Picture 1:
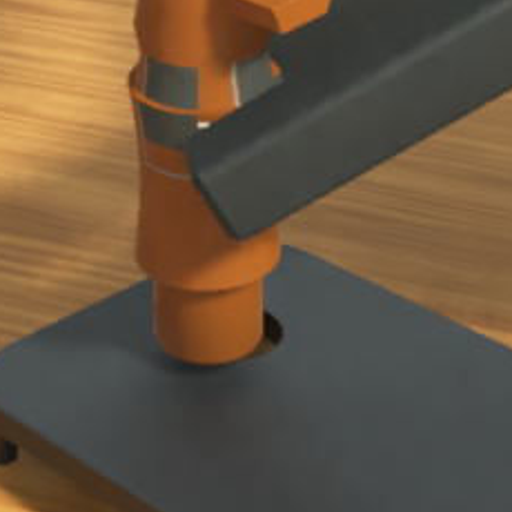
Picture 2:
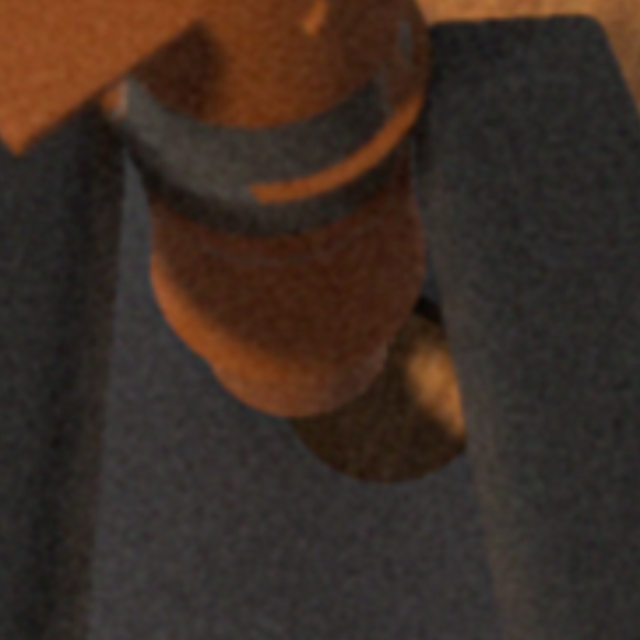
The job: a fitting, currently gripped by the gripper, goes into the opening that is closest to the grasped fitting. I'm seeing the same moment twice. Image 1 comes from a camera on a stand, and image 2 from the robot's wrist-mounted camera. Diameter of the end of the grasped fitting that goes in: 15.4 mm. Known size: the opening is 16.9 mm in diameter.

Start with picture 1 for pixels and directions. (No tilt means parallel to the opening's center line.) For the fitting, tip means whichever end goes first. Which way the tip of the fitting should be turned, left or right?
It should be turned to the left.

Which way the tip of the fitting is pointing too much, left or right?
It points too much to the right.

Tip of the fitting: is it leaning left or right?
Right.

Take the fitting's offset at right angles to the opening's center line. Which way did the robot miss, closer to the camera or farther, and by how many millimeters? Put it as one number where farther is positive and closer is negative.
-7.3 mm

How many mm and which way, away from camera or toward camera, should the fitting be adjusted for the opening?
7.3 mm away from the camera.

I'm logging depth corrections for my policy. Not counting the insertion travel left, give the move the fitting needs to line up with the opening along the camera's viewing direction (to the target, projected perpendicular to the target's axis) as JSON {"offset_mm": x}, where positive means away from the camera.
{"offset_mm": 7.3}

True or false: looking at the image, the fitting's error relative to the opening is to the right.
False

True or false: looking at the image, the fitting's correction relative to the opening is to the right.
True

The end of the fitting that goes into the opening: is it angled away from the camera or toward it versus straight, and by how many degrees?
Away from the camera, 3°

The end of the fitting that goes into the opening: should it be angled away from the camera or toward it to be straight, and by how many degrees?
Toward the camera, 3°
